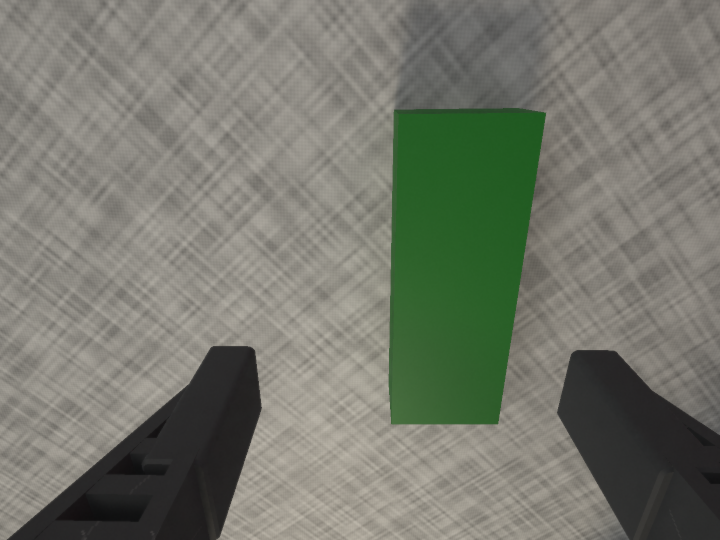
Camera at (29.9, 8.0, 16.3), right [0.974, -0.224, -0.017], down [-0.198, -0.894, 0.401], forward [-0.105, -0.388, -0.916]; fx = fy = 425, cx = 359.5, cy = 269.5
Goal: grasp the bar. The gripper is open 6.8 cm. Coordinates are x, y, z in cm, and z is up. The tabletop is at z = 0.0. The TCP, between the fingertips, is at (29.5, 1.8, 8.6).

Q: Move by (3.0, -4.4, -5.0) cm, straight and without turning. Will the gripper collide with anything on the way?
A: No

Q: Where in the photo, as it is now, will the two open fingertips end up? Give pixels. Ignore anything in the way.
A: (405, 374) and (592, 376)
